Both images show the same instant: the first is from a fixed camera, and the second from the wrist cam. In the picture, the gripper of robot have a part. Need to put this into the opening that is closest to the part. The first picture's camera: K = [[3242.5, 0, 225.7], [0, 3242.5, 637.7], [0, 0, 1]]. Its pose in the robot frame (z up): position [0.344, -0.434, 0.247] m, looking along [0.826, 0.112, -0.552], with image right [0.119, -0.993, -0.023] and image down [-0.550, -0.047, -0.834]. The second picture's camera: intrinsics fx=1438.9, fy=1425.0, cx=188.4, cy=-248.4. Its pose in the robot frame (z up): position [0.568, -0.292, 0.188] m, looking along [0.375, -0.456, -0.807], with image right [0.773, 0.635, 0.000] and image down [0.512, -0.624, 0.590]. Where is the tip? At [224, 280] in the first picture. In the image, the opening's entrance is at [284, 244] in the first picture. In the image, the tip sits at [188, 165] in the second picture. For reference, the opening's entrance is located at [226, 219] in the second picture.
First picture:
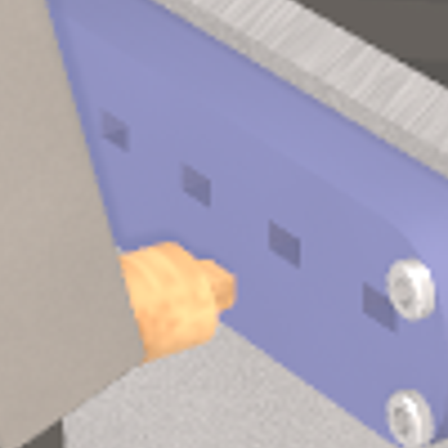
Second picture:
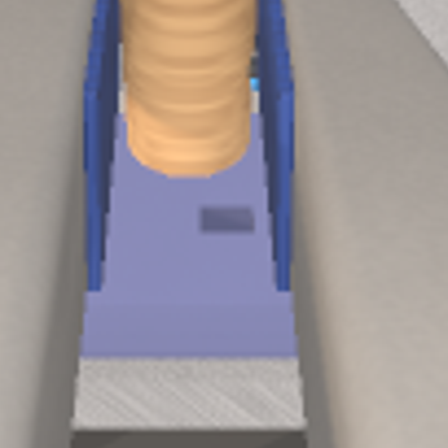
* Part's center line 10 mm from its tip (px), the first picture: [144, 305]
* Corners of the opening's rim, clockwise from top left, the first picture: [268, 219], [300, 240], [300, 269], [268, 248]
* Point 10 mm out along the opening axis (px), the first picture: [207, 268]
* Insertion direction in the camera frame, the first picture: [0.84, -0.31, 0.44]
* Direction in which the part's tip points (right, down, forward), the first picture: [0.84, -0.31, 0.44]
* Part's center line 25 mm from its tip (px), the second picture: [188, 7]
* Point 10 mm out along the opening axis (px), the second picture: [227, 164]
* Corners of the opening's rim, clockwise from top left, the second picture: [199, 206], [253, 206], [254, 233], [199, 233]
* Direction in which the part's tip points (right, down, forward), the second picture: [0.00, 0.81, 0.59]
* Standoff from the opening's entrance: 10.6 mm
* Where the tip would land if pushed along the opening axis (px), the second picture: [188, 224]
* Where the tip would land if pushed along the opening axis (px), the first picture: [306, 254]
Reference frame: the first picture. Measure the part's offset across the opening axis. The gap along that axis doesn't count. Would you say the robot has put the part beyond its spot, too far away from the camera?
No
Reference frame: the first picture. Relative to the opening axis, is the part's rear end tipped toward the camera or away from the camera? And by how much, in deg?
0 degrees
